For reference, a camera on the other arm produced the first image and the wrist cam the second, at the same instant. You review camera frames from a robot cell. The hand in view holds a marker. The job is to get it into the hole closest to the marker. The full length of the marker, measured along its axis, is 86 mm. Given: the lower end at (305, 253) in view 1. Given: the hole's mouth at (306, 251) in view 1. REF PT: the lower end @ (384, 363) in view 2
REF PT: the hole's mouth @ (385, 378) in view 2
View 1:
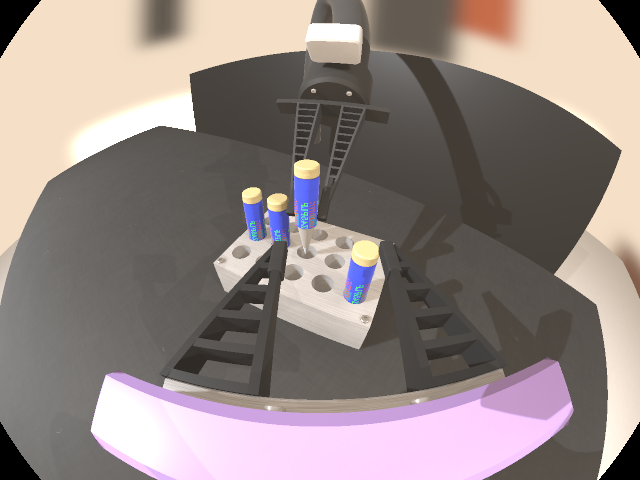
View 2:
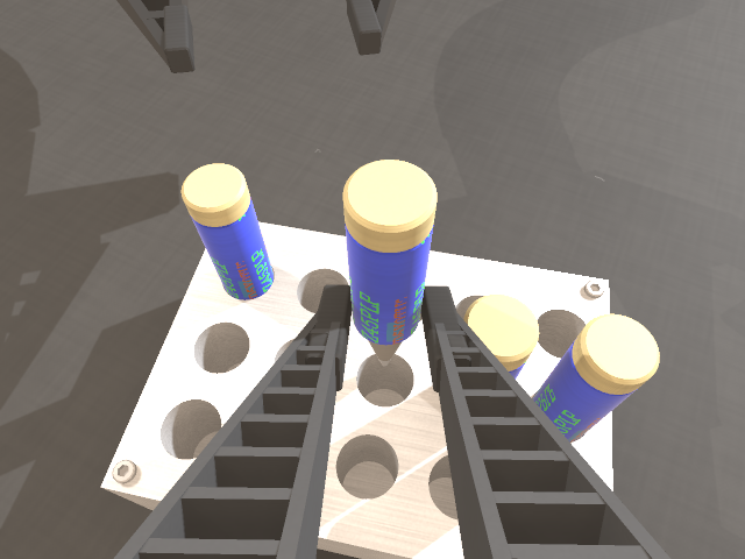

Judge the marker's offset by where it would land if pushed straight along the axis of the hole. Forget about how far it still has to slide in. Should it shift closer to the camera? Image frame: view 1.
No
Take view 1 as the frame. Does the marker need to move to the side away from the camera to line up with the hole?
Yes
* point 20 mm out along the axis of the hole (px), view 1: (307, 235)
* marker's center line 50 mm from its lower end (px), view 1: (306, 207)
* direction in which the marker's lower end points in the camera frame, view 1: [-0.05, 0.76, 0.65]
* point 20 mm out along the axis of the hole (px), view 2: (386, 354)
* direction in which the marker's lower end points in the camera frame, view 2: [0.01, 0.52, 0.85]
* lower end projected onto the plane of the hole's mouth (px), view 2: (384, 366)
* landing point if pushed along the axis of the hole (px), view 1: (305, 254)
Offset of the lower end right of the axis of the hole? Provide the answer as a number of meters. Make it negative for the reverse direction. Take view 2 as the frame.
0.000
